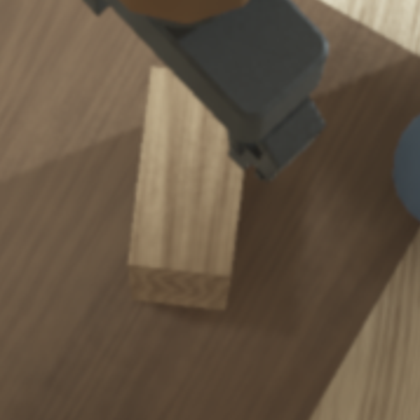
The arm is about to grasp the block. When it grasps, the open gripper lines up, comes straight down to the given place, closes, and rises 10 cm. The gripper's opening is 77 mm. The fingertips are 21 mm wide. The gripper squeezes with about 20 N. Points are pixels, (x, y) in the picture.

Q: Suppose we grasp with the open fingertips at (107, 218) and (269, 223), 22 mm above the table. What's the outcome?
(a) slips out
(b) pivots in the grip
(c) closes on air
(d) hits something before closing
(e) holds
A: e
